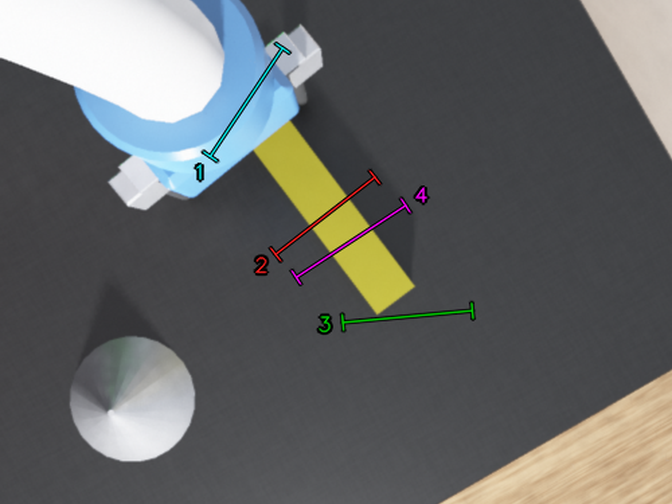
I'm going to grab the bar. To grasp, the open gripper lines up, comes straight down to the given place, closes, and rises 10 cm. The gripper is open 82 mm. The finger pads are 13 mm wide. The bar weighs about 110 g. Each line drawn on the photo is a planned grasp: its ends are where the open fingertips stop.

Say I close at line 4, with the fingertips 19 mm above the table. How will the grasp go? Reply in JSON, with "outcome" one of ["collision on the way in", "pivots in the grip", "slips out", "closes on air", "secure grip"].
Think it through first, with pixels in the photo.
Open fingertips: (296, 277) and (405, 205)
Way in: clear.
The fingers overlap it by 8 mm from their tips.
Width at the pads: 29 mm
Once gripped, the pads press on it head-on.
Weight: about 110 g
Center of mass: (322, 203), 30 mm horizontally from the middle of where it's gripped
The pads can hold that.
Answer: {"outcome": "secure grip"}
